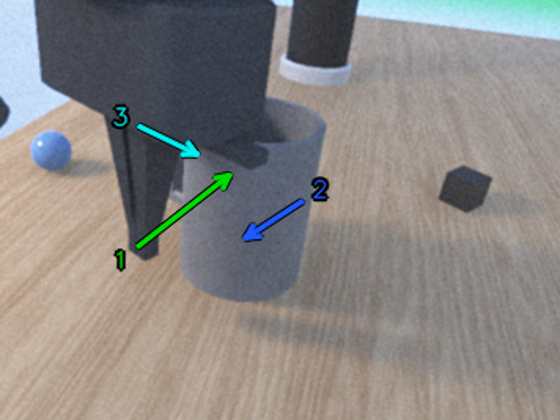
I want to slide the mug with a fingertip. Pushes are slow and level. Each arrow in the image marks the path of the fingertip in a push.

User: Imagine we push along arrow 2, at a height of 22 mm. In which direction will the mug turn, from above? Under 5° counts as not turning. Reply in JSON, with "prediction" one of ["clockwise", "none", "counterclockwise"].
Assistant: {"prediction": "clockwise"}
